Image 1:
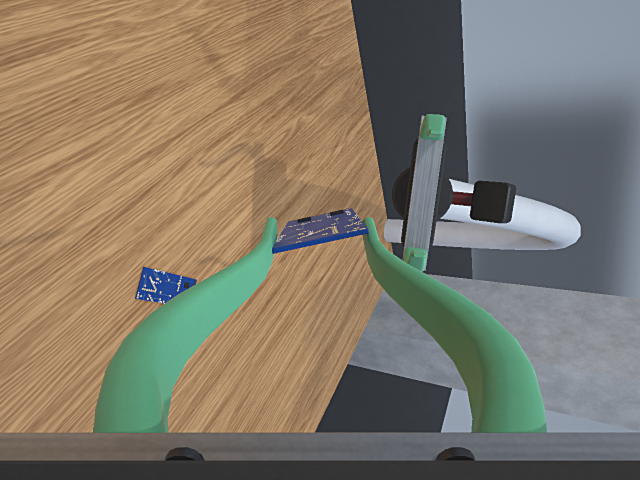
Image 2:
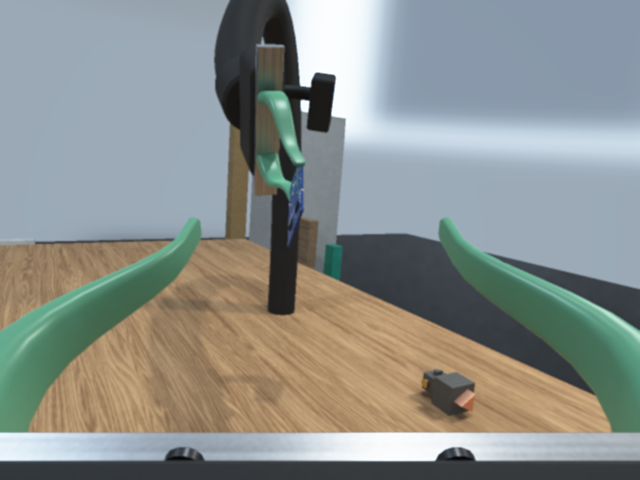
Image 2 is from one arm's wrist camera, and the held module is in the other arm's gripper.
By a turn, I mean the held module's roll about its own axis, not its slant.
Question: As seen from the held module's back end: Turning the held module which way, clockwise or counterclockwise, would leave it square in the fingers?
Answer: clockwise
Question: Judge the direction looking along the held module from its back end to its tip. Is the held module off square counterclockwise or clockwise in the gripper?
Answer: counterclockwise
